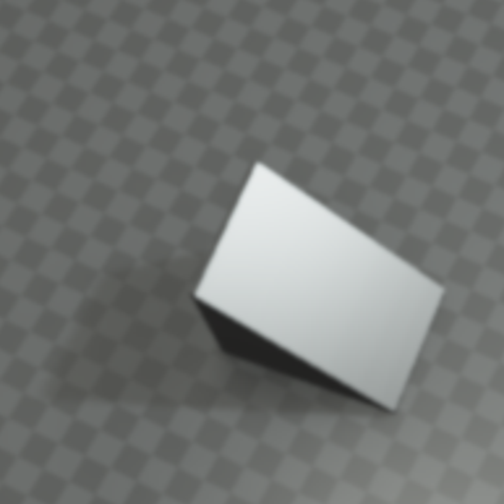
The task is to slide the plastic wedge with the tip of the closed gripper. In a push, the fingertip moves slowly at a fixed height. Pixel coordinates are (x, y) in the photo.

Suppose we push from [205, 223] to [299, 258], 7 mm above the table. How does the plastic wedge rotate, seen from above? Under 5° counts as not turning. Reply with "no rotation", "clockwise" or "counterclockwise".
clockwise
